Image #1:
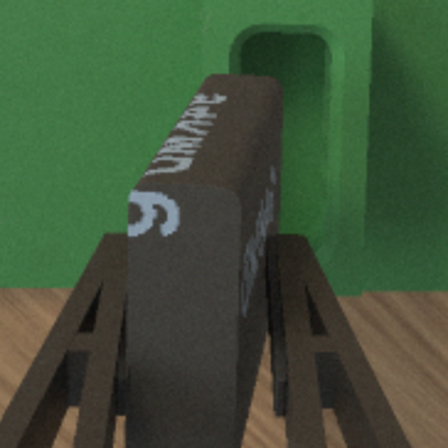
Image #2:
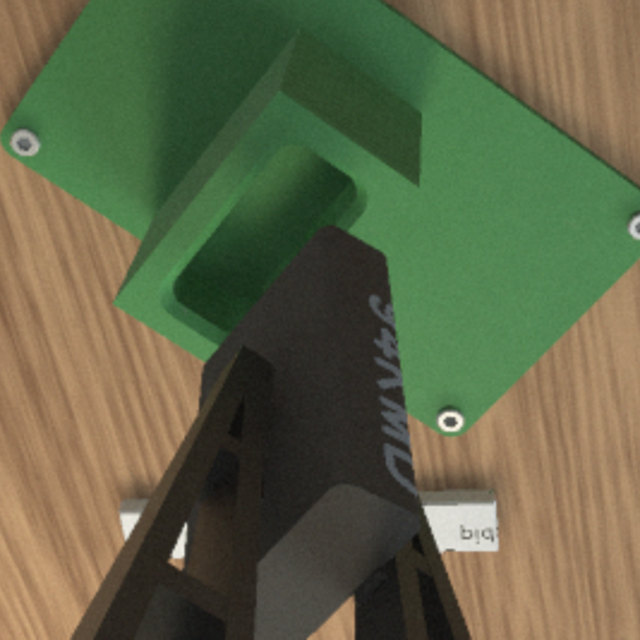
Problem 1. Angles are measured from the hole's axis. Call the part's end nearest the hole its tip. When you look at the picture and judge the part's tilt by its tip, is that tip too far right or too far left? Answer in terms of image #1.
The tip is too far right.
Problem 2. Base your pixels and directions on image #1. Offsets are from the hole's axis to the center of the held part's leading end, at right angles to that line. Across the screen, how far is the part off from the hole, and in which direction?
8.4 mm to the left
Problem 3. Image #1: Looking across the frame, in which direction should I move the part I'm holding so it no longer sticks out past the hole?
To the right.
